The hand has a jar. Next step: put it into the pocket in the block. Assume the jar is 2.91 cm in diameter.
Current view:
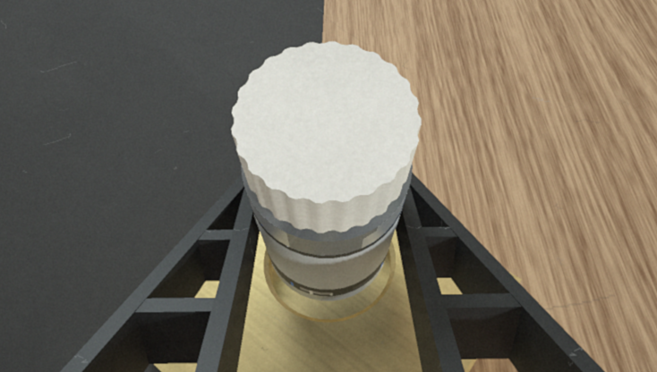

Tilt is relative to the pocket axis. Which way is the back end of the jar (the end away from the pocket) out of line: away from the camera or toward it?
Toward it
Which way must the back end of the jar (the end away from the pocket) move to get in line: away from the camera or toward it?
Away from the camera
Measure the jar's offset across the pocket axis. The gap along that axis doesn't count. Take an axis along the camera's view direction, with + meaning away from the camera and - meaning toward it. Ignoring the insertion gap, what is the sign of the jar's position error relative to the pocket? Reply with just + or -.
+
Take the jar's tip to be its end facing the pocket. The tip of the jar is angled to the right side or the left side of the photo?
It is angled to the left side.
